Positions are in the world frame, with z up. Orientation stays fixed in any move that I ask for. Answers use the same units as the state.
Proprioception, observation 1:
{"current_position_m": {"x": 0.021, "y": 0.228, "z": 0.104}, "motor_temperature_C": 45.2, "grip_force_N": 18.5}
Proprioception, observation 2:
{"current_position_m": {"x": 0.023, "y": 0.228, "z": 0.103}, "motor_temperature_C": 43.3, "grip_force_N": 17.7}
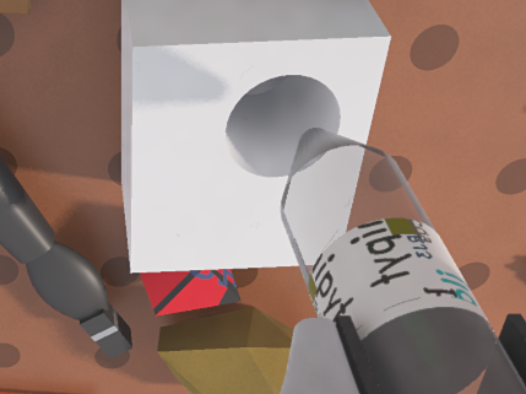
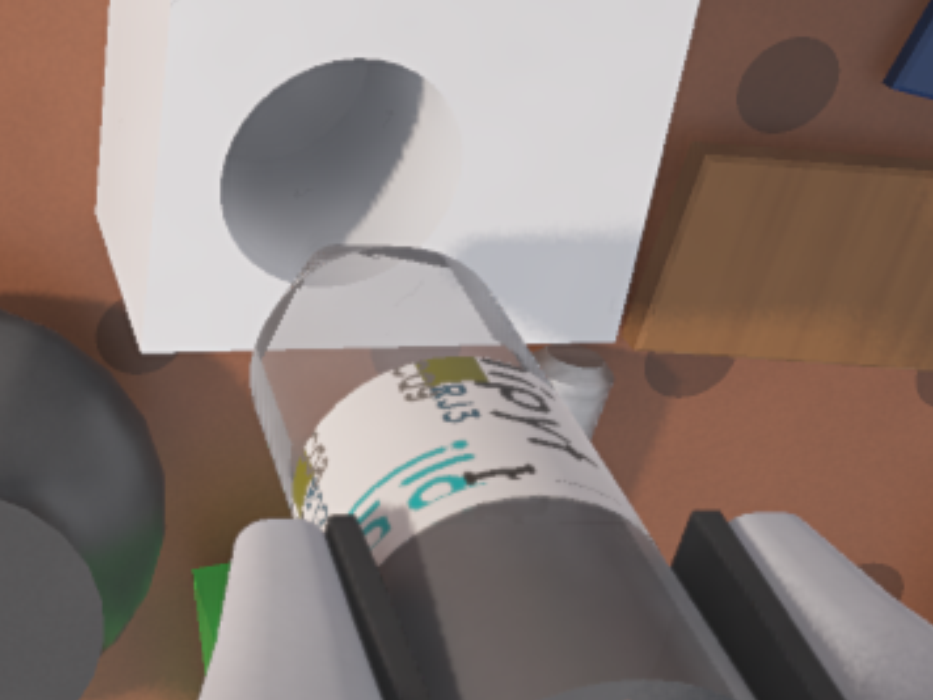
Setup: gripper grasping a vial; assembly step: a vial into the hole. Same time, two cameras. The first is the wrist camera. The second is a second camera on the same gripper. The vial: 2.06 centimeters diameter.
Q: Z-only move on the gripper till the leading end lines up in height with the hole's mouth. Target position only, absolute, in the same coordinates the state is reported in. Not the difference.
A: {"x": 0.023, "y": 0.228, "z": 0.091}
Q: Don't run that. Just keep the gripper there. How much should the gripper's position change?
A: {"x": 0.000, "y": 0.000, "z": 0.000}
